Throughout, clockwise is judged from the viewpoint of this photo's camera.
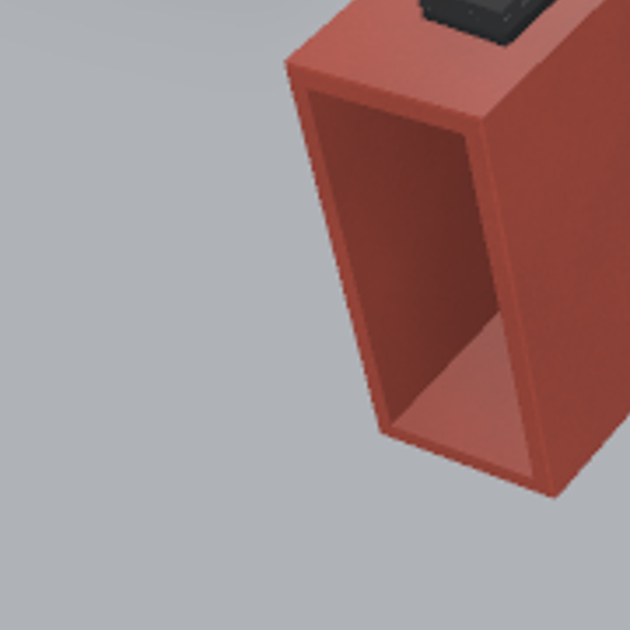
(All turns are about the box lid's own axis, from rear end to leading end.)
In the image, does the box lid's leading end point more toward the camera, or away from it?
Toward
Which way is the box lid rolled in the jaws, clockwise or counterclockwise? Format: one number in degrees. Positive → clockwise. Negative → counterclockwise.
-5
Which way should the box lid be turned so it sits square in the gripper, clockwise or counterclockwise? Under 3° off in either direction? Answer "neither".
Clockwise
